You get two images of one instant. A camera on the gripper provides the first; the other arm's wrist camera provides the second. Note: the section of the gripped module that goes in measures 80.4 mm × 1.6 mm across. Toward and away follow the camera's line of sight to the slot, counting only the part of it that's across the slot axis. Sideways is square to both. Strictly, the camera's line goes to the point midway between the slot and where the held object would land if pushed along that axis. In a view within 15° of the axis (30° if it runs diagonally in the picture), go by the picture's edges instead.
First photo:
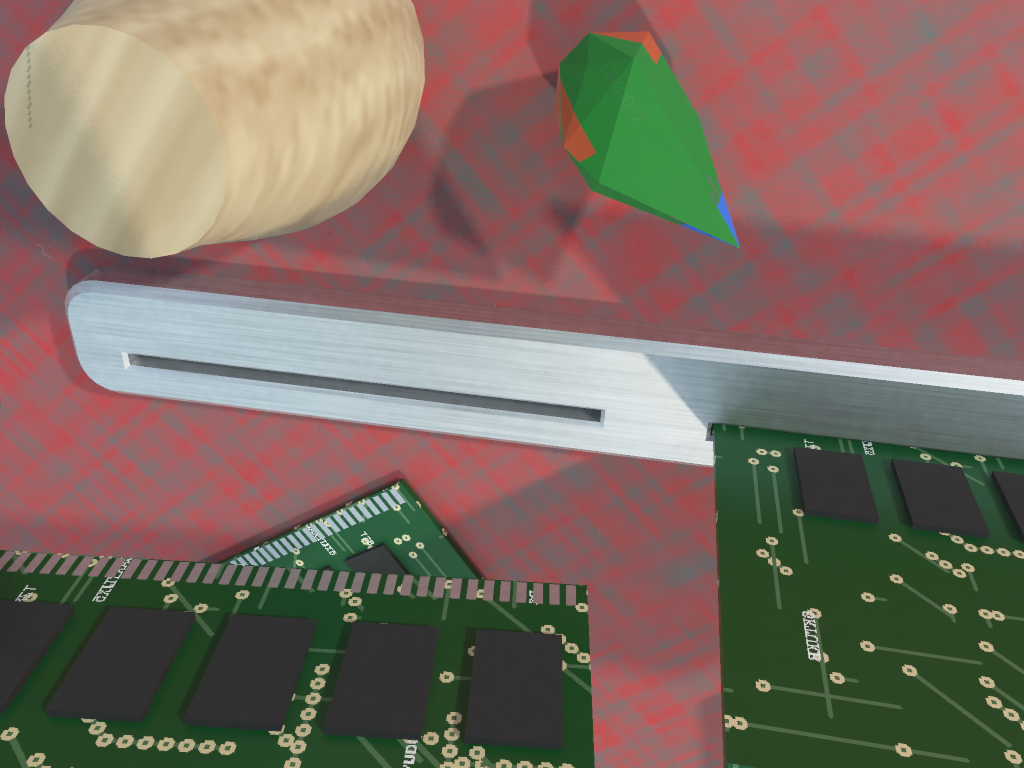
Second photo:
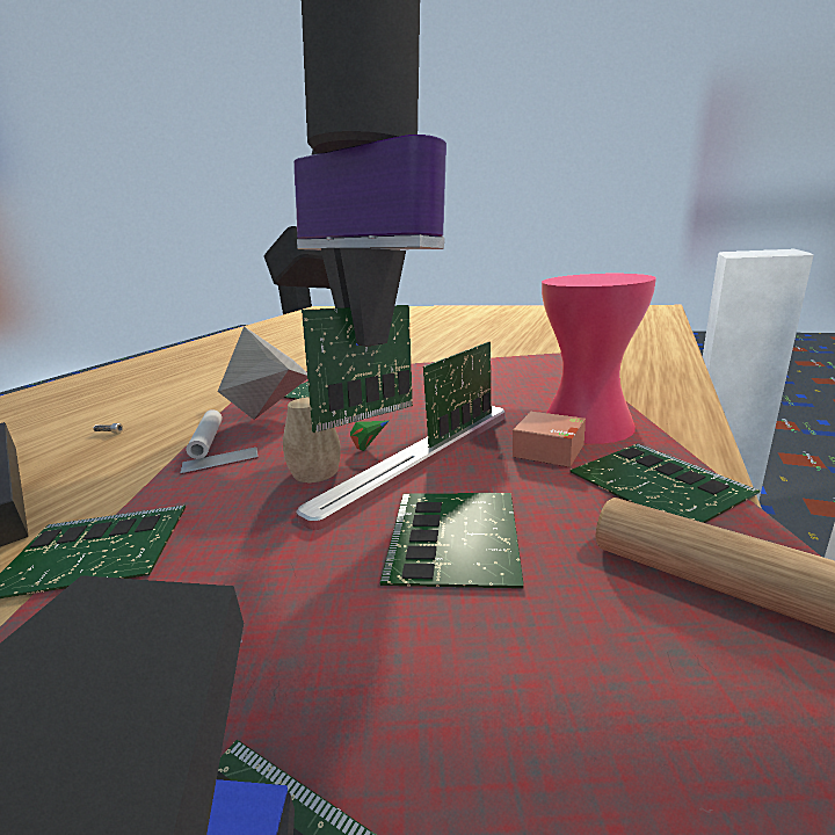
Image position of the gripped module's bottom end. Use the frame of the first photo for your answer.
(264, 569)

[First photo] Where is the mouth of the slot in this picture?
(354, 388)

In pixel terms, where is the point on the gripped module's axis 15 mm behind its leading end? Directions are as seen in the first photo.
(224, 658)

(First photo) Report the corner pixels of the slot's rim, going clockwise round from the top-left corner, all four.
(131, 355), (593, 411), (592, 423), (134, 367)

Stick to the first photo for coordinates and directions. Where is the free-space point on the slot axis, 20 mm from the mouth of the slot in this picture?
(310, 459)

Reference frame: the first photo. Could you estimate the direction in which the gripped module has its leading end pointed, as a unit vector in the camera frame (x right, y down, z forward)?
[0.05, -0.46, 0.89]

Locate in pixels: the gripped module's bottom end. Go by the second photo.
(367, 418)

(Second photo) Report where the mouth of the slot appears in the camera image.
(370, 479)

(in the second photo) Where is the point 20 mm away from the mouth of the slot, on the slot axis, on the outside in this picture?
(367, 451)

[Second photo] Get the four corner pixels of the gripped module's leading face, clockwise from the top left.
(315, 431), (409, 406), (410, 406), (316, 432)

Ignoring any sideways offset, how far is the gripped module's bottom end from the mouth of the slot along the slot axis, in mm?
42.0 mm

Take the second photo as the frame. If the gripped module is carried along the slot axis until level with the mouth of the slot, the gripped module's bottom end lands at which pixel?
(374, 478)

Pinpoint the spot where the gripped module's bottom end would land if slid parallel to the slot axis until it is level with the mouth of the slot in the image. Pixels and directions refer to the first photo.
(368, 395)

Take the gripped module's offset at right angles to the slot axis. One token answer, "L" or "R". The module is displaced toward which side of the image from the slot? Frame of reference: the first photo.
R

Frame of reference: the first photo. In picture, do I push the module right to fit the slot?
No

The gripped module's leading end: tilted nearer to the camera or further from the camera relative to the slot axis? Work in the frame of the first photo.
further

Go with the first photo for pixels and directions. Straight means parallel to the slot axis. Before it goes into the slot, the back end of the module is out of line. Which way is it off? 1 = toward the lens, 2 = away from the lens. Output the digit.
1

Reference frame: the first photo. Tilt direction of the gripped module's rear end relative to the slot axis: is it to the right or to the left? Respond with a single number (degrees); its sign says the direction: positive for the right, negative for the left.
+4.6
